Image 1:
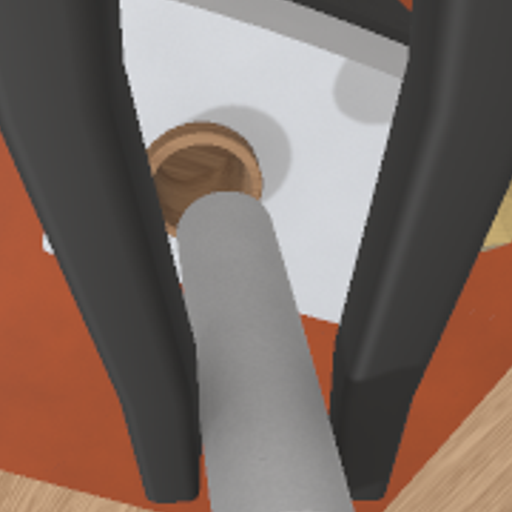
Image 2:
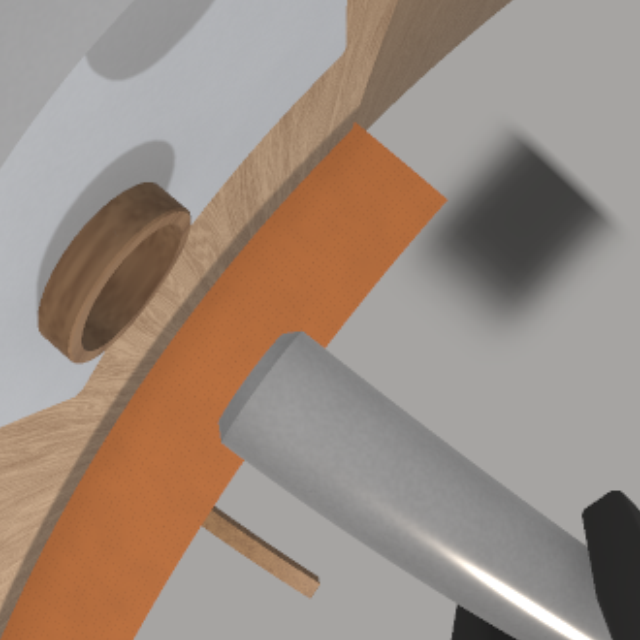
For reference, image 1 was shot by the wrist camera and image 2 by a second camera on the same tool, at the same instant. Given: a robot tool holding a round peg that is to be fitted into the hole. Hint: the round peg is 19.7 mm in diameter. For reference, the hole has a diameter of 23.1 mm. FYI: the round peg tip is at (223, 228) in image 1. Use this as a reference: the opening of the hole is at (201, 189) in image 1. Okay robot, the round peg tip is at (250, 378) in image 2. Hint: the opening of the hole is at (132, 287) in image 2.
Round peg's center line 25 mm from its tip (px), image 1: (238, 296)
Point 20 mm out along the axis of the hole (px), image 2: (230, 368)
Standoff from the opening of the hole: 23.6 mm
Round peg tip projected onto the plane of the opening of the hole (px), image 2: (129, 278)
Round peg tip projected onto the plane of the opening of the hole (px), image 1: (213, 177)
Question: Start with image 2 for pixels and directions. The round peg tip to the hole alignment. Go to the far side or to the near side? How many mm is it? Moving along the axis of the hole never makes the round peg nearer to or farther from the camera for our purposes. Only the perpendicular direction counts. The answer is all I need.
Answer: Far side, 3.9 mm
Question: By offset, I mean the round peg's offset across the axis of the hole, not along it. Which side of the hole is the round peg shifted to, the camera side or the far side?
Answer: The camera side, 3.9 mm.
